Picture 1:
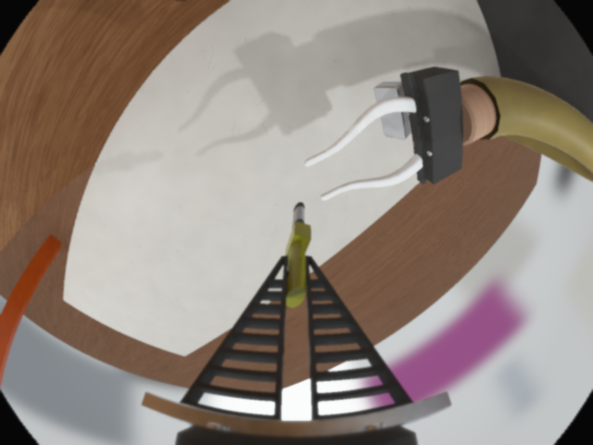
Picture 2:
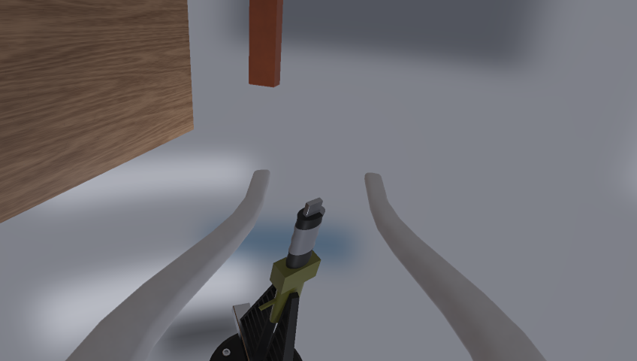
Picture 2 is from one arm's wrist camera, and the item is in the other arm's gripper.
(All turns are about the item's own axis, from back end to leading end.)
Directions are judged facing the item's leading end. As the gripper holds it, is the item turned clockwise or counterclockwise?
Counterclockwise
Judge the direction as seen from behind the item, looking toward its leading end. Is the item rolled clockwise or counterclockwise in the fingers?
Clockwise
